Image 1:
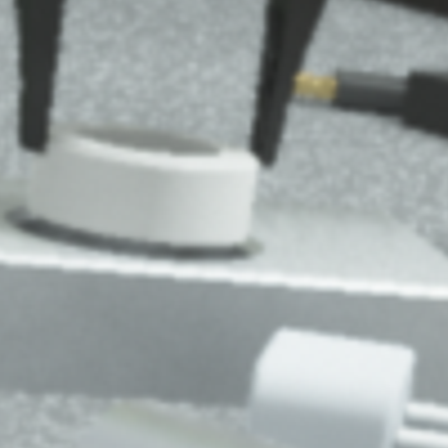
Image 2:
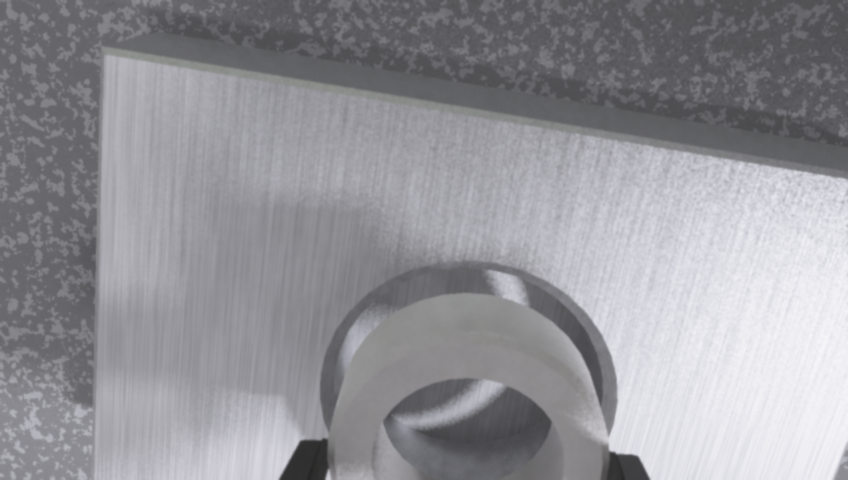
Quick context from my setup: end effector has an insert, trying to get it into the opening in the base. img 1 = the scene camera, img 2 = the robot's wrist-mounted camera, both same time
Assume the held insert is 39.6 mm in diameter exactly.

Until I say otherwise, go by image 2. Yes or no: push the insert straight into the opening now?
Yes. It's lined up and straight, so slide it straight in.
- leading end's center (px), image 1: [137, 220]
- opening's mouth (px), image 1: [134, 232]
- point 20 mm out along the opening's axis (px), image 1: [148, 123]
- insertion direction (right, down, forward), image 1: [-0.15, 0.97, 0.17]
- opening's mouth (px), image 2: [467, 399]
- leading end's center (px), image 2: [466, 410]
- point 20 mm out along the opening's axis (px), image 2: [465, 475]
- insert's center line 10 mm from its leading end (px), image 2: [467, 446]
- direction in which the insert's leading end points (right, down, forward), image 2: [0.04, -0.32, 0.95]
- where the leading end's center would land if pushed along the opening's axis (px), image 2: [466, 403]
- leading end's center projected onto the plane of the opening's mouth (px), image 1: [136, 232]
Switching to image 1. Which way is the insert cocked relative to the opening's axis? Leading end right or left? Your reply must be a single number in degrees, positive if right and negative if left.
-0.5
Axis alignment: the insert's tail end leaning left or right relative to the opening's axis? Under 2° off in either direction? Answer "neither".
neither
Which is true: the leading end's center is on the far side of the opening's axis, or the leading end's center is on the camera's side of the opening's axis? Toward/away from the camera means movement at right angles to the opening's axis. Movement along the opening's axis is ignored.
camera's side
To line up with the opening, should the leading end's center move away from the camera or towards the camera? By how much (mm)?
away, 1 mm
